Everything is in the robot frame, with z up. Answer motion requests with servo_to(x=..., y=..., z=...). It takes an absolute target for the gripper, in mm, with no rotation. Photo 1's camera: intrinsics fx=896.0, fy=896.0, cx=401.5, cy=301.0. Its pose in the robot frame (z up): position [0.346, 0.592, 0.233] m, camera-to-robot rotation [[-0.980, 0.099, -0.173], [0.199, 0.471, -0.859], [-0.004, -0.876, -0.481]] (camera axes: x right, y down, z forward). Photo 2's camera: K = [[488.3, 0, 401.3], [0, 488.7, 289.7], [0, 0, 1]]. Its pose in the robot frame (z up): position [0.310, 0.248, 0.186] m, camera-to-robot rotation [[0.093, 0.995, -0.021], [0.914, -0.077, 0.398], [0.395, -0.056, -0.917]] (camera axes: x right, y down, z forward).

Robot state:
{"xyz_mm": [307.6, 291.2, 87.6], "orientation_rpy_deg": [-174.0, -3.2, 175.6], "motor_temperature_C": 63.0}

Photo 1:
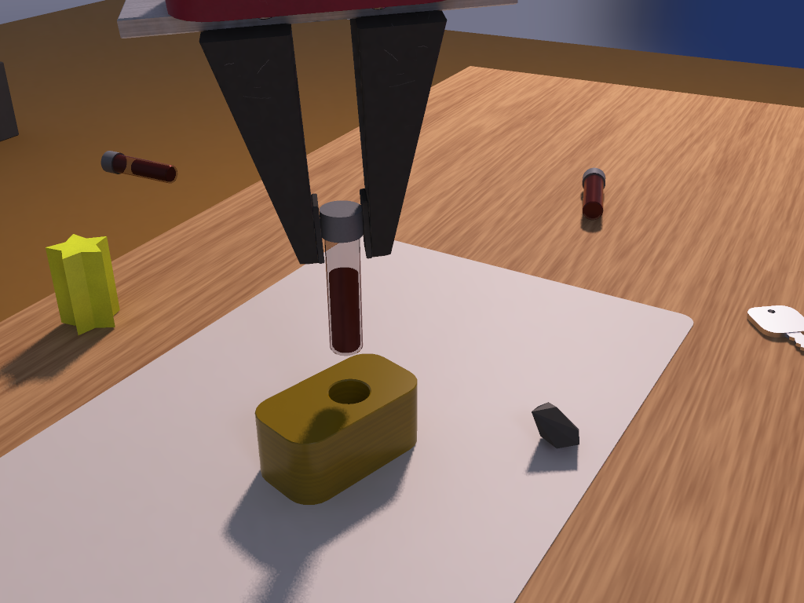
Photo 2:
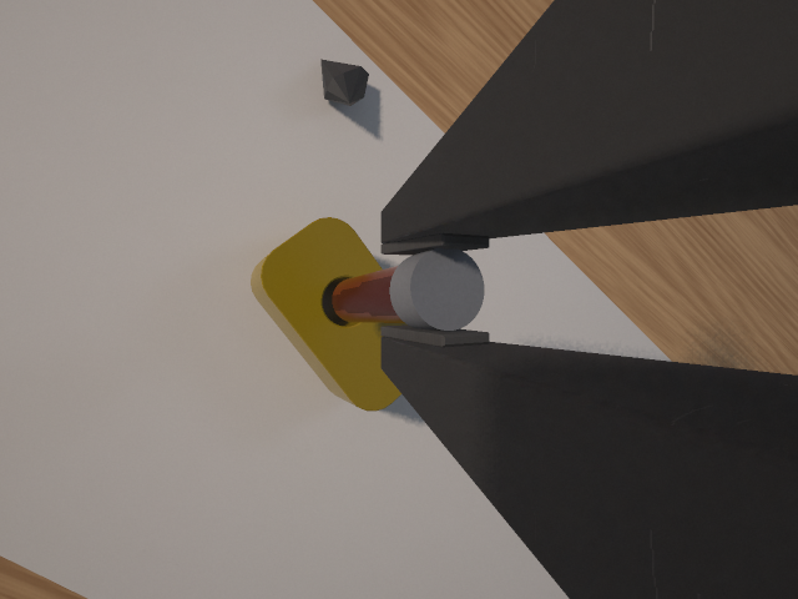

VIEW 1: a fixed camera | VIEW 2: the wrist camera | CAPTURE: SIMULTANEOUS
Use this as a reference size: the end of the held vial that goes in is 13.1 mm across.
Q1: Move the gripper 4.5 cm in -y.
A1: servo_to(x=307.6, y=246.2, z=87.6)
